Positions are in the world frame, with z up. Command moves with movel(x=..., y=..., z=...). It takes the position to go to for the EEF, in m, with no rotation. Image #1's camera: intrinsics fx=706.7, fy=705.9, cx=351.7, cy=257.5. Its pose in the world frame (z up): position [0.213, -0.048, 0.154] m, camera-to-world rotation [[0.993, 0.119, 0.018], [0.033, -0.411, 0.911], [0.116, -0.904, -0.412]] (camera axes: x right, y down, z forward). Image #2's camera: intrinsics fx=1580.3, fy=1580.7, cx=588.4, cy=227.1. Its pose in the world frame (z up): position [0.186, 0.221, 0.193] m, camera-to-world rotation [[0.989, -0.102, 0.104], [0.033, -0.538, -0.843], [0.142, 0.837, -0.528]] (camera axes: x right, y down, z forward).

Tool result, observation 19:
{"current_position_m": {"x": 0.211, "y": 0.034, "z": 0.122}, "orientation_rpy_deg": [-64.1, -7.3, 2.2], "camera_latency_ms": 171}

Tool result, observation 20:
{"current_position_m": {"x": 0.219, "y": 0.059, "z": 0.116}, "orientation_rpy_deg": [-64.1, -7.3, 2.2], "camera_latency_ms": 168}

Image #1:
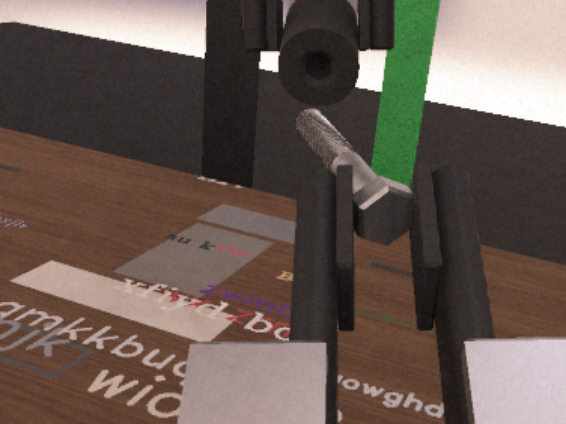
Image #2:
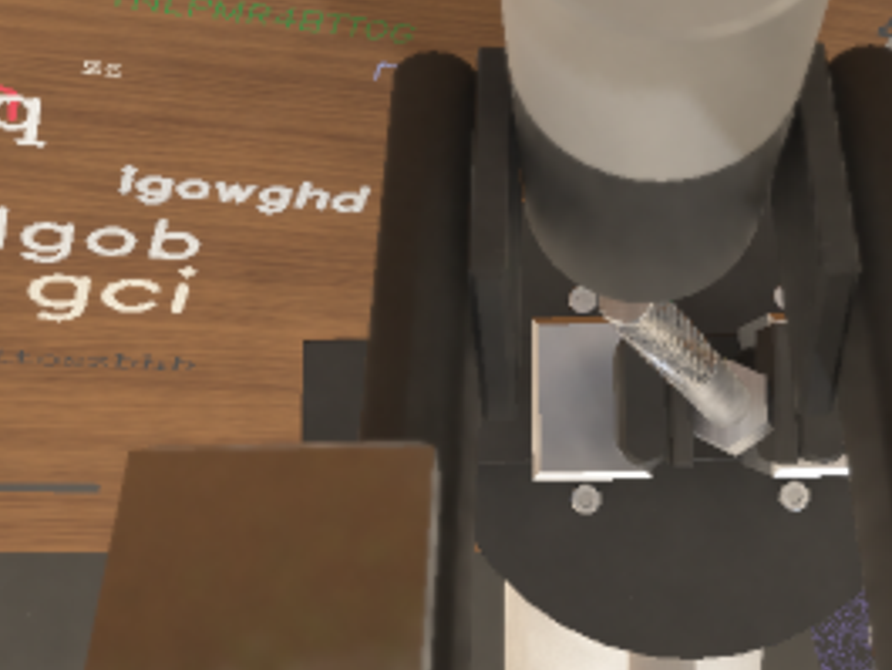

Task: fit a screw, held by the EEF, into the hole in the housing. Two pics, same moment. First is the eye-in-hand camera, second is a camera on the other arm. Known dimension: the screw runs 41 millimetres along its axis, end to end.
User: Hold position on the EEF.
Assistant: movel(x=0.219, y=0.059, z=0.116)
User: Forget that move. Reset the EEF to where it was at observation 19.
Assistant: movel(x=0.211, y=0.034, z=0.122)
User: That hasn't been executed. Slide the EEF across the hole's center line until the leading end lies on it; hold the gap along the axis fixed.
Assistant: movel(x=0.220, y=0.059, z=0.115)
